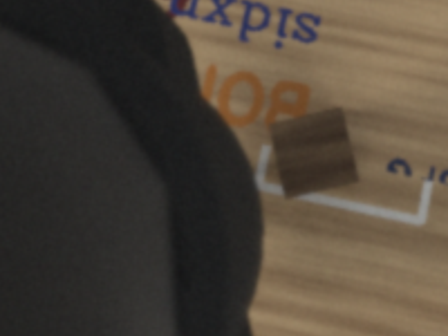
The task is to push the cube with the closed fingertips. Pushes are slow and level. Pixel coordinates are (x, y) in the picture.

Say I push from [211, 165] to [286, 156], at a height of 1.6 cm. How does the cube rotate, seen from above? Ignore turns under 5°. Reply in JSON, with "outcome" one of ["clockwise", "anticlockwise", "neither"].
{"outcome": "neither"}
